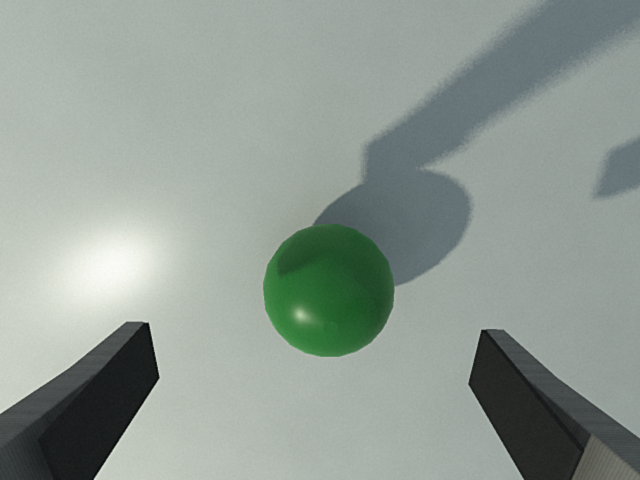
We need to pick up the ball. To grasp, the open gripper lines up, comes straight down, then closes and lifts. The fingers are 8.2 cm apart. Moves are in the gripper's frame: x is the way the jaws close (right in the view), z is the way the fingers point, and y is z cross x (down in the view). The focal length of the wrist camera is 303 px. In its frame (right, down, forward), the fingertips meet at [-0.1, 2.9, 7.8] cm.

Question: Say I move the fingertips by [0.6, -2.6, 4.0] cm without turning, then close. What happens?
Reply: A finger catches its edge, and pushes it aside.

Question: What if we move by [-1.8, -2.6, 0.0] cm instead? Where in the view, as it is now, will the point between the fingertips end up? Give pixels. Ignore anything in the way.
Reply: [237, 258]

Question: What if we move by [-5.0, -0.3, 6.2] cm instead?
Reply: [205, 250]
